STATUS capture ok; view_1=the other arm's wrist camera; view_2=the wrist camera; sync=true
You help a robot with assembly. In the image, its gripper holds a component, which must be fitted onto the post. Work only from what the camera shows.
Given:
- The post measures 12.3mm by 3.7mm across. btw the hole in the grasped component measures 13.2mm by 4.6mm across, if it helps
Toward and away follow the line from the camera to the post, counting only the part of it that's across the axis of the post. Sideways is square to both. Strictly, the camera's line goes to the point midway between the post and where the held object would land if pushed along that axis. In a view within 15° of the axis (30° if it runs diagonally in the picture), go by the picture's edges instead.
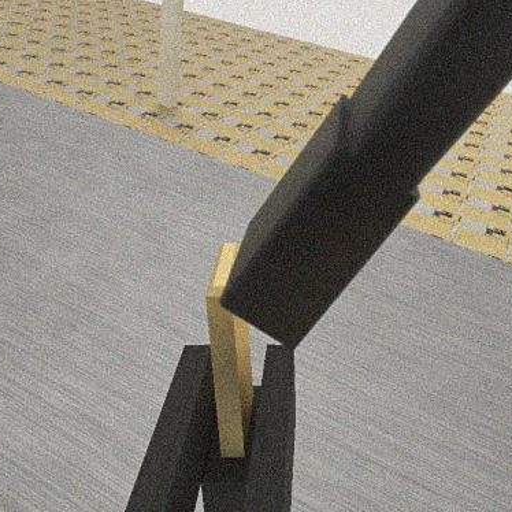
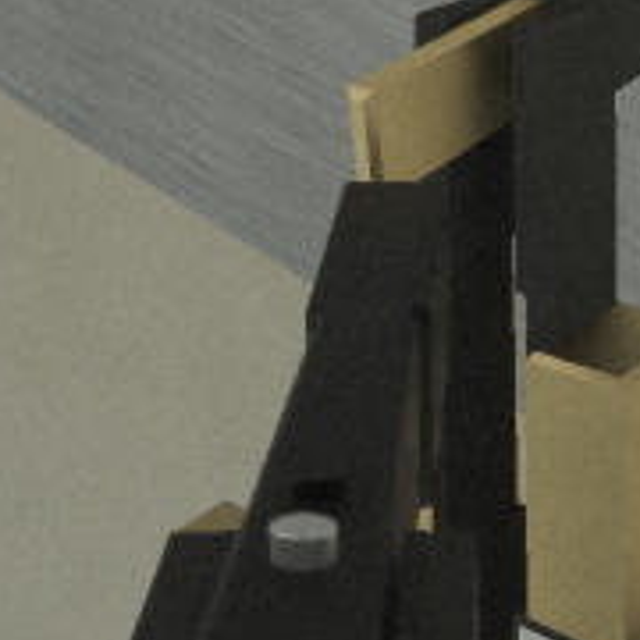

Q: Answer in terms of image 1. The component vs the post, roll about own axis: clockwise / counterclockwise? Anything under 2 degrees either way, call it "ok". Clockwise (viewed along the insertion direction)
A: Clockwise
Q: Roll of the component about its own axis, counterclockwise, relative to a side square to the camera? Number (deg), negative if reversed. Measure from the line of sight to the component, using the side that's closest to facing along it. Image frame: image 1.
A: 14
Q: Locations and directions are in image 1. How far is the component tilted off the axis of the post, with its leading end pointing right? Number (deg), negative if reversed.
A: -34
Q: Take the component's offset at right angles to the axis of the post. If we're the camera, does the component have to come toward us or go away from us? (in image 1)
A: away from us
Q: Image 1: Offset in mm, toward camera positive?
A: 11 mm
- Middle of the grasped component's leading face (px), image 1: (268, 280)
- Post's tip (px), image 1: (225, 263)
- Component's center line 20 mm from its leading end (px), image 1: (357, 164)
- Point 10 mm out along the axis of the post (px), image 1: (220, 205)
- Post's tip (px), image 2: (360, 146)
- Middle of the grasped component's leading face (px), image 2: (397, 268)
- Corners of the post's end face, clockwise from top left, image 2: (348, 98), (362, 101), (372, 194), (359, 190)
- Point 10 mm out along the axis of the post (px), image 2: (294, 185)
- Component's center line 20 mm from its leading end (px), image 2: (375, 381)
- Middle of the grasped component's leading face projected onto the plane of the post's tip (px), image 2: (425, 248)
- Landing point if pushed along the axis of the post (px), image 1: (270, 308)
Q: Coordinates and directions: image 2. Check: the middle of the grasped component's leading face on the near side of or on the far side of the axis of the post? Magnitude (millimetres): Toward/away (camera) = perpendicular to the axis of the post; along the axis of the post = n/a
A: 1 mm to the near side
